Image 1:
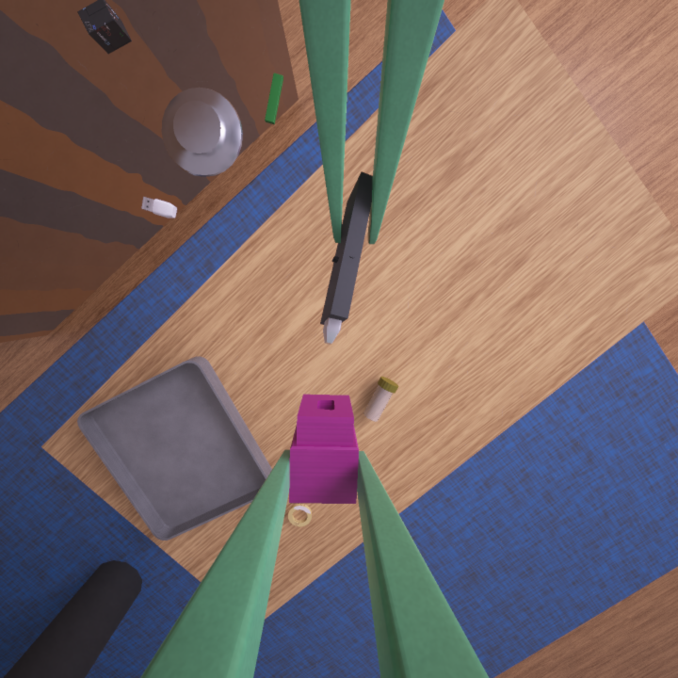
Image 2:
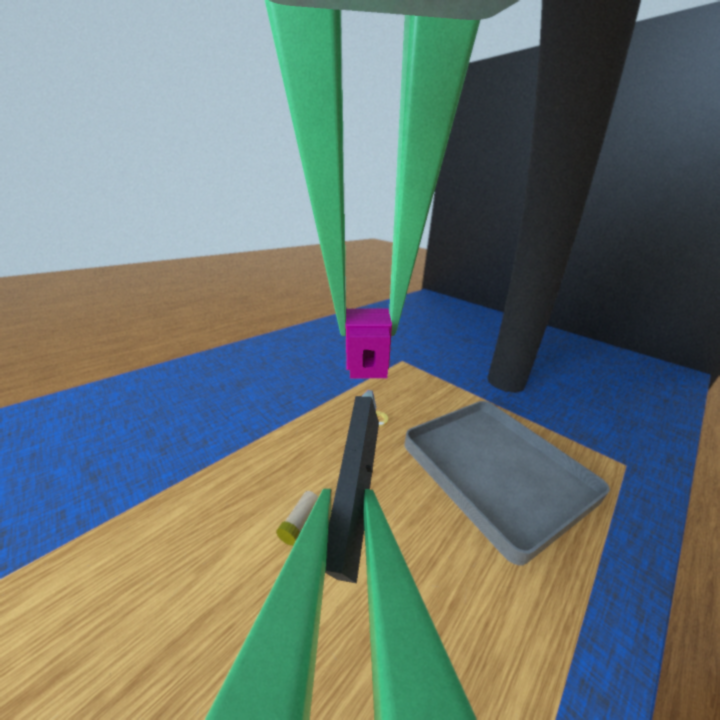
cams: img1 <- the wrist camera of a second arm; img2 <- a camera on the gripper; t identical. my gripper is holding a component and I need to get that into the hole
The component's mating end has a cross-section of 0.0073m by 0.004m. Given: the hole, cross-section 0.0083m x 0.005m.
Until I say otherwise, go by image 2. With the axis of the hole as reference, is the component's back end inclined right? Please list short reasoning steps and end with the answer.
Leading end at (370, 392)
50 mm back along its center line: (340, 568)
If it were straight, that would be at (382, 548)
The difference has a component of 45.9 px left
At about 4.6 px/mm, that's 45.9 / 4.6 = 10.0 mm
Its back end leans asin(10.0 / 50) = 12° that way, so its leading end points right
Final answer: No

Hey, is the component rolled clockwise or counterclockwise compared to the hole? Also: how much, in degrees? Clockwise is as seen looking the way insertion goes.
Counterclockwise, 11°

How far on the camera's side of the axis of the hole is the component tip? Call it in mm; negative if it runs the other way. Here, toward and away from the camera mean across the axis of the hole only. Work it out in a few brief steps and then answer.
Image 2: leading end at (370, 392), hole at (369, 358)
Image 1: leading end at (328, 343), hole at (326, 404)
Let g be the gap along the axis, d the offset away from image 2's camera, and s the offset to the right in image 2
s ≈ -0.3 mm
In image 2 it looks 11.5 mm out along the axis: 0.53 g + 0.85 d = 11.5
In image 1 it looks 17.5 mm out along the axis: 0.94 g + 0.34 d - 0.03 s = 17.5
Solving: g = 17.7 mm, d = 2.5 mm
Final answer: -2.5

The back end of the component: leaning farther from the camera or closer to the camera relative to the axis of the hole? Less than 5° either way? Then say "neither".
Farther

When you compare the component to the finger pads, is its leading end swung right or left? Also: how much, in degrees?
Right, 9°

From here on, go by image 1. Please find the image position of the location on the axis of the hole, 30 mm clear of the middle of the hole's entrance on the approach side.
(329, 301)

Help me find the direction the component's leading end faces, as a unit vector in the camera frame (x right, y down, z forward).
[-0.20, 0.96, -0.18]

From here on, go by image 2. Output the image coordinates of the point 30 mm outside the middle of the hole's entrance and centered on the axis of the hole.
(373, 411)

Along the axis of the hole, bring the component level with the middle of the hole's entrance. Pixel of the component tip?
(368, 364)

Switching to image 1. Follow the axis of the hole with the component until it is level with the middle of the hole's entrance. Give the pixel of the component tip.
(326, 401)

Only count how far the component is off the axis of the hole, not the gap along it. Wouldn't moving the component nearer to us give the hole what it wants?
Yes
